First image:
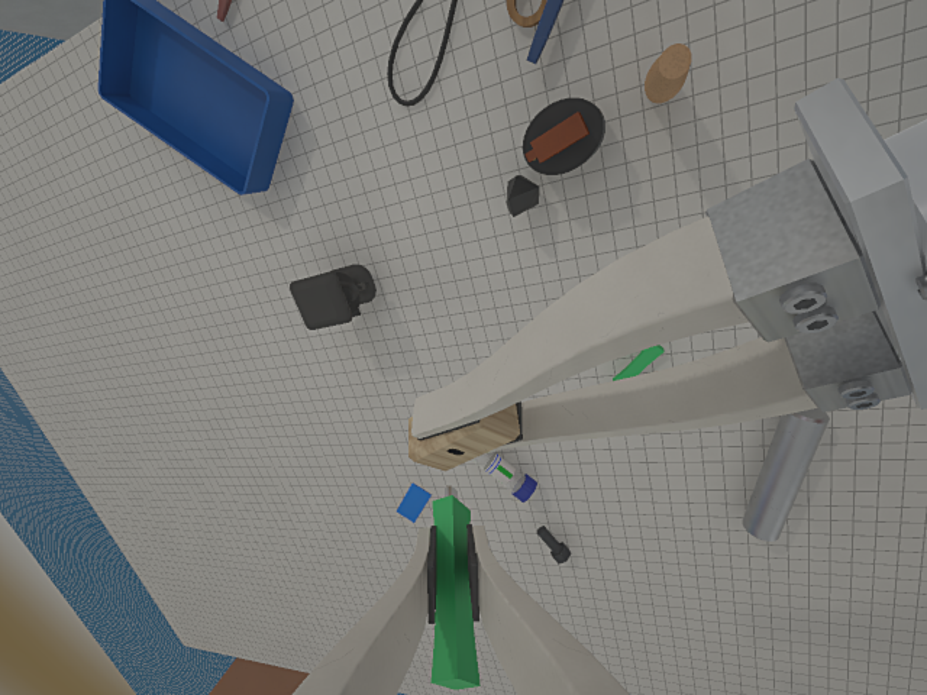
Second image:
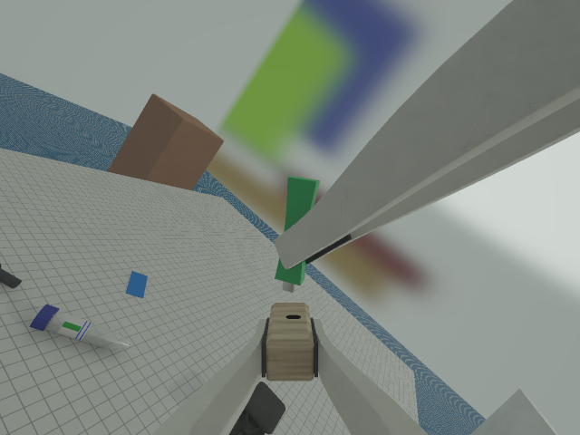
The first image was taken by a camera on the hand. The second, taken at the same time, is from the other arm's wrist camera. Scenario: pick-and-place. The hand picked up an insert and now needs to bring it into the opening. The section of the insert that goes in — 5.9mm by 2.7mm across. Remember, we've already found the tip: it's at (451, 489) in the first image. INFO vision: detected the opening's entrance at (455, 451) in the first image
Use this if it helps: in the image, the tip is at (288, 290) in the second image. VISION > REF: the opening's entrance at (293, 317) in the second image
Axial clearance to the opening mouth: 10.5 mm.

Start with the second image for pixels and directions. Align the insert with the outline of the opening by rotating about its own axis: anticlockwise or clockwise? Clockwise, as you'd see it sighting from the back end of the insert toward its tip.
Anticlockwise

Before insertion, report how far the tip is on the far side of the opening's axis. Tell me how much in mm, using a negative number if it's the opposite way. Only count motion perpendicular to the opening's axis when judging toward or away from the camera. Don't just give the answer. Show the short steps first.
The second image: tip at (288, 290), opening at (293, 317)
The first image: tip at (451, 489), opening at (455, 451)
Let g be the gap along the axis, d the offset away from the second image's camera, and s the offset to the right in the second image
s ≈ -2.4 mm
In the second image it looks 11.8 mm out along the axis: 0.88 g + 0.47 d = 11.8
In the first image it looks -2.3 mm across the axis (right is positive): -0.72 d - 0.69 s = -2.3
Solving: g = 10.5 mm, d = 5.5 mm
Answer: 5.5

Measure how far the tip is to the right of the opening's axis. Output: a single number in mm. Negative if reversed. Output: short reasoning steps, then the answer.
Tip at (288, 290), opening at (293, 317)
Gap along the axis ≈ 10.5 mm
Pushed straight in, it lands at (288, 311)
Its miss has a component of 5.3 px to the left
Scale that way ≈ 2.17 px/mm
Offset = 5.3 / 2.17 = 2.4 mm
Answer: -2.4

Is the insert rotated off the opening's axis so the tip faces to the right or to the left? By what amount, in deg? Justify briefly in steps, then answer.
Tip at (288, 290)
50 mm back along its center line: (303, 183)
If it were straight, that would be at (288, 181)
The difference has a component of 15.4 px to the right
At about 2.33 px/mm, that's 15.4 / 2.33 = 6.6 mm
Its back end leans asin(6.6 / 50) = 8° that way, so its tip points to the left
Answer: Left, 8°

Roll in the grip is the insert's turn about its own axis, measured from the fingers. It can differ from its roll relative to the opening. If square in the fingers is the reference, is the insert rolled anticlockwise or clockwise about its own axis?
Anticlockwise

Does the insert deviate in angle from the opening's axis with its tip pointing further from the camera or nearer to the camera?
Further

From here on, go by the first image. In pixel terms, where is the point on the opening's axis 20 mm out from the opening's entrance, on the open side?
(459, 513)

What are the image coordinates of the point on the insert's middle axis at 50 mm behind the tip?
(456, 674)

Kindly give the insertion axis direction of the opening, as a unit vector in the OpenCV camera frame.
[-0.07, -0.80, 0.59]

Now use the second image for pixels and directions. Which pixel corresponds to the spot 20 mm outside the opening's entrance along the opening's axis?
(293, 274)

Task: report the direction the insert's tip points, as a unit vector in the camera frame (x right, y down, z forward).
[-0.13, 0.96, 0.24]

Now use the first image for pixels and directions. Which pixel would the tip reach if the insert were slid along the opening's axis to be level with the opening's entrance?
(449, 459)
